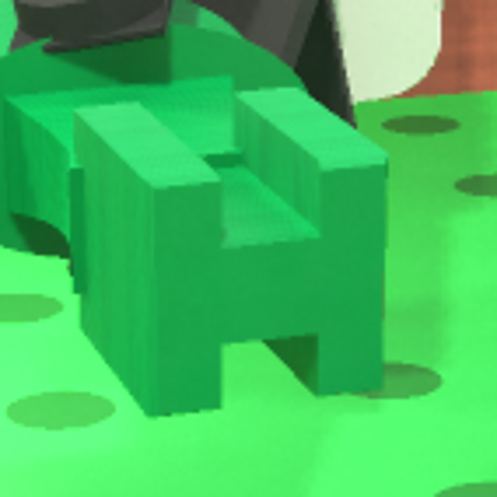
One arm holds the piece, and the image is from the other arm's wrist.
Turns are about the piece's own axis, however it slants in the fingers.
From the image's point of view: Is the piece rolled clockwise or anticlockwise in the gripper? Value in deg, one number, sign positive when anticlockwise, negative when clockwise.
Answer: -14.0

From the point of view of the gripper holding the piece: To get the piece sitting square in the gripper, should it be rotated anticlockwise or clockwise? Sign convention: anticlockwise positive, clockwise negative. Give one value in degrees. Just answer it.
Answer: -14.0

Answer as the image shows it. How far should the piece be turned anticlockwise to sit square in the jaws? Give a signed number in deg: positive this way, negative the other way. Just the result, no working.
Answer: 14.0

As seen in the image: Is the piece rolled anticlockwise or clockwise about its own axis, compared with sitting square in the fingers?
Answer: Clockwise

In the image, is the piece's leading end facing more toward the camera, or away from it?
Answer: Toward
